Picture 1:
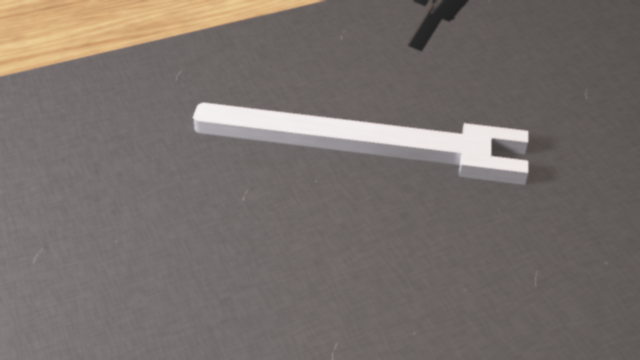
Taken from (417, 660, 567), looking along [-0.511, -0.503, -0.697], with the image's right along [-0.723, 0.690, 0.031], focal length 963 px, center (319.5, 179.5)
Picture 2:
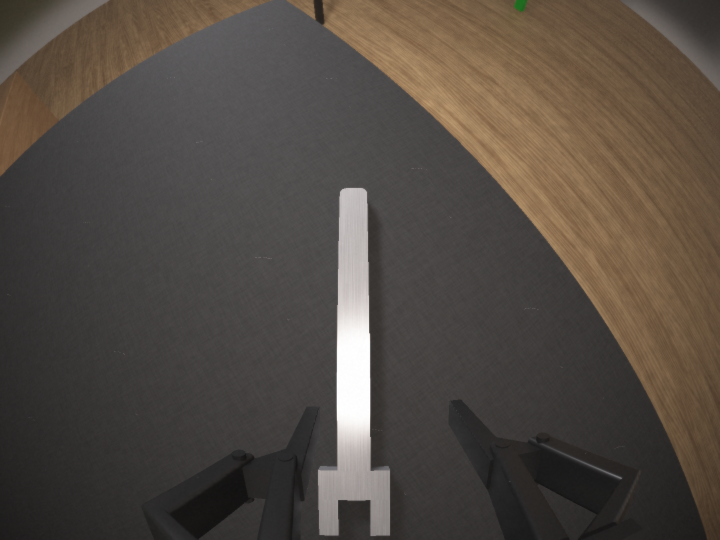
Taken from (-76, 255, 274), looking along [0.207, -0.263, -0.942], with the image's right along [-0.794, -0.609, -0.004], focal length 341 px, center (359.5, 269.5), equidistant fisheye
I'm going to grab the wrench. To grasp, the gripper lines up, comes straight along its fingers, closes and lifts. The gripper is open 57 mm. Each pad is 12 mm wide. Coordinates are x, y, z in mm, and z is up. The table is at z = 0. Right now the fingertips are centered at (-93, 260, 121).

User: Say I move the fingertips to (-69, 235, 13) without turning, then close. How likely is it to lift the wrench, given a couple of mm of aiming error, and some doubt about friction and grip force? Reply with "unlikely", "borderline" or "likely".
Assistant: borderline

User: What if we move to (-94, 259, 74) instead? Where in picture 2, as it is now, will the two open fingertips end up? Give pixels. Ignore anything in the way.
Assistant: (332, 411) and (431, 407)

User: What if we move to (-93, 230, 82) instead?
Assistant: (362, 369) and (461, 364)
